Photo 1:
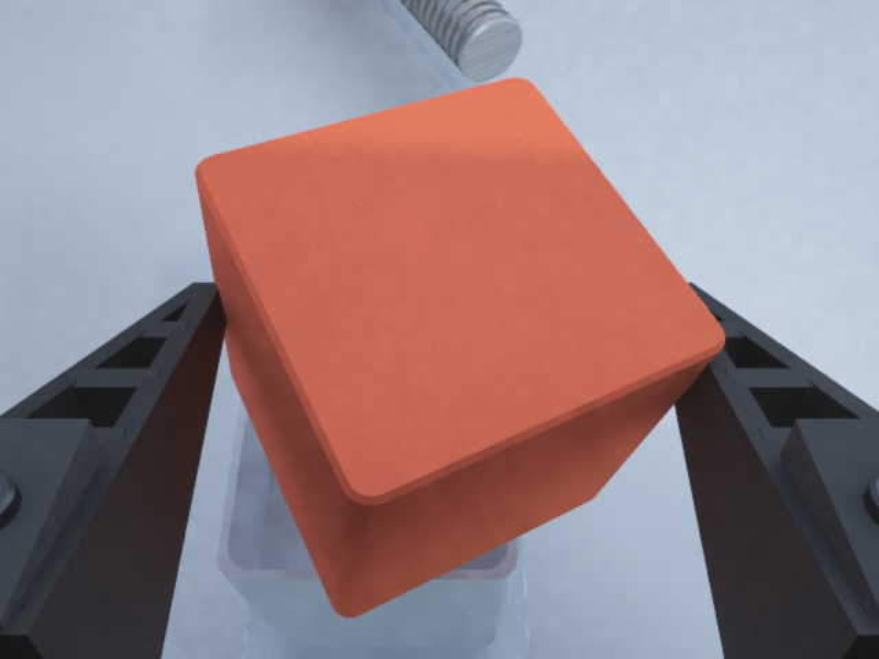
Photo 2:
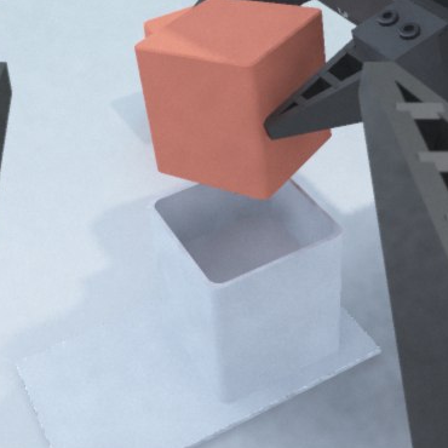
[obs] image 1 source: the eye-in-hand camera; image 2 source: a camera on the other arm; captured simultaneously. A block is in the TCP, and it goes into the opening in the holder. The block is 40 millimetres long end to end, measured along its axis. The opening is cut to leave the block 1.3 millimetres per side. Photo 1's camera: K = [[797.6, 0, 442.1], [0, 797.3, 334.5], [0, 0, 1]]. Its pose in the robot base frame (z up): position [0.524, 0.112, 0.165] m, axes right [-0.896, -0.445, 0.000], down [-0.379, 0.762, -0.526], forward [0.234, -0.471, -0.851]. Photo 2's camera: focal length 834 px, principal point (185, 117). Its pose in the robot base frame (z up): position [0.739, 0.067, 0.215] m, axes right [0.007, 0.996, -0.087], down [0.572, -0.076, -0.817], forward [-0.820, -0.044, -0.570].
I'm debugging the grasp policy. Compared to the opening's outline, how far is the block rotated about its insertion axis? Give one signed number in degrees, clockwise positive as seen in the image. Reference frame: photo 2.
-28°
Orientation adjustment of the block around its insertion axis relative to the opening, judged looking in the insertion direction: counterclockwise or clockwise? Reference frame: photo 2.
clockwise
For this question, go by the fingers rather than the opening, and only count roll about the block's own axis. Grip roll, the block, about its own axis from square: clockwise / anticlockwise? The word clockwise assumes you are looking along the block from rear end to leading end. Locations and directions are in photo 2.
Anticlockwise
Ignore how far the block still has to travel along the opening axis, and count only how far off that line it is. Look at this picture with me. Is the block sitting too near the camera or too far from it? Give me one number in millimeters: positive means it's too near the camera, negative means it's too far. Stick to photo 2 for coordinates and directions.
-8.7 mm
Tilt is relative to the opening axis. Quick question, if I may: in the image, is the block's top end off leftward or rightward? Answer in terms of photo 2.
It is off 4° leftward.
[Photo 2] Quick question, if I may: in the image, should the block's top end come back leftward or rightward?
It should come back 4° rightward.
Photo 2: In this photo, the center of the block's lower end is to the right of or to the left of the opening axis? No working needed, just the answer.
Right
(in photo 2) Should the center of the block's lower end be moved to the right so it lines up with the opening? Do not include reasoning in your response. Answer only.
No
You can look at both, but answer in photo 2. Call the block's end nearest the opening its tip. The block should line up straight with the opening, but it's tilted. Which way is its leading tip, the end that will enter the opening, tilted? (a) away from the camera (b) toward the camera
b
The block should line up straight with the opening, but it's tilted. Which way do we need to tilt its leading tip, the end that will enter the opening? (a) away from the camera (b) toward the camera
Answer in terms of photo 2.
a
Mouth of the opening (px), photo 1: (373, 438)
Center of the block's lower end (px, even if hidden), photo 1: (412, 429)
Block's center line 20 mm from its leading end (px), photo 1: (431, 354)
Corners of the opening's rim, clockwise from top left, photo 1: (258, 328), (498, 328), (509, 569), (224, 569)
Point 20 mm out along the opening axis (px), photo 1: (362, 377)
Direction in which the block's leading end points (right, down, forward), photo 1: [-0.14, 0.52, 0.84]
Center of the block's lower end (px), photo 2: (245, 153)
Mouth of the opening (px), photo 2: (241, 216)
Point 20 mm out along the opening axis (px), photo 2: (238, 162)
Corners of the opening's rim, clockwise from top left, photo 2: (150, 202), (265, 157), (340, 231), (214, 287)
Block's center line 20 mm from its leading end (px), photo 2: (237, 92)
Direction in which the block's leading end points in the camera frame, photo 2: [0.15, 0.88, 0.46]
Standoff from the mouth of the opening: 16.4 mm
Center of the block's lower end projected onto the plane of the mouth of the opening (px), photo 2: (247, 196)
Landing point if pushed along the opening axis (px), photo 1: (416, 474)
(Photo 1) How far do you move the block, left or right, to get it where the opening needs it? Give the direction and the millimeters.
5.8 mm left
